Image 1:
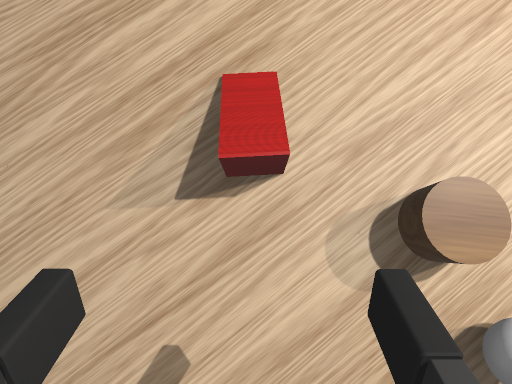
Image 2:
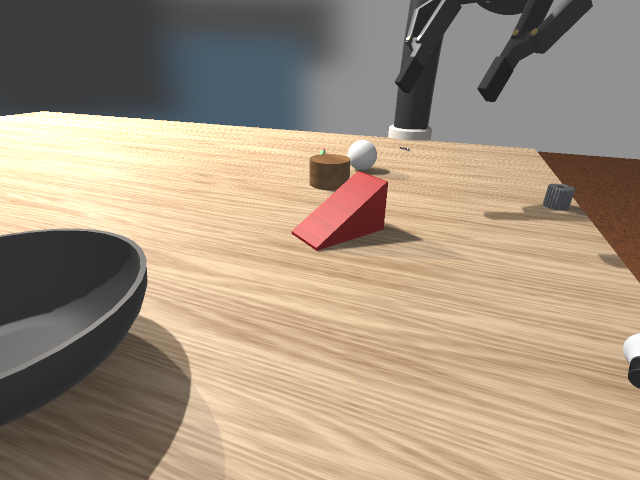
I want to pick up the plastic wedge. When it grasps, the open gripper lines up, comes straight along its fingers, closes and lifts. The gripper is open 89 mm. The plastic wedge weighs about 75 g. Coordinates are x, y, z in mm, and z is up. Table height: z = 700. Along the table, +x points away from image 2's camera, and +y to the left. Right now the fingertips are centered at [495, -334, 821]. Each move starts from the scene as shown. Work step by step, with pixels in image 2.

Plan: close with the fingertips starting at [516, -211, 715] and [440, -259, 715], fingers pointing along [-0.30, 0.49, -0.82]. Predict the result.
Open fingertips: [308, 192] and [357, 219]
Their height above the table: 15 mm
Way in: a finger hits the plastic wedge at [388, 181].
Answer: A finger hits the plastic wedge on the way in.

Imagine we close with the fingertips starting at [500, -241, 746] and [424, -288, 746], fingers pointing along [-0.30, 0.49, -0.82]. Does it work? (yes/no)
Open fingertips: [337, 168] and [396, 192]
Their height above the table: 46 mm
Way in: clear.
The fingers overlap it by 8 mm from their tips.
Width at the pads: 40 mm
Once gripped, the pads press on it head-on.
Weight: about 75 g
Center of mass: [348, 213]
The pads can hold that.
Answer: yes

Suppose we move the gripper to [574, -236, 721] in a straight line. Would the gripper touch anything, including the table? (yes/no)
Path of the gripper's tip: [439, 91] to [329, 172]
Height above the table: 121 mm to 21 mm
After 133 mm, a finger hits the wooden cylinder at [328, 156].
Answer: yes

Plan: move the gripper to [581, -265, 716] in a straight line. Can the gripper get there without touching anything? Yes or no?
Path of the gripper's tip: [439, 91] to [351, 174]
Height above the table: 121 mm to 16 mm
After 122 mm, a finger hits the wooden cylinder at [345, 156].
Answer: No

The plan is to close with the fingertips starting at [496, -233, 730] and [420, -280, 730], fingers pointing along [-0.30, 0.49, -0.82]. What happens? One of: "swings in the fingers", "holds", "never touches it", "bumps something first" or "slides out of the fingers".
Open fingertips: [328, 184] and [385, 212]
Their height above the table: 30 mm
Way in: clear.
The fingers overlap it by 27 mm from their tips.
Width at the pads: 41 mm
Once gripped, the pads press on it head-on.
Weight: about 75 g
Center of mass: [348, 213]
The pads can hold that.
Answer: holds
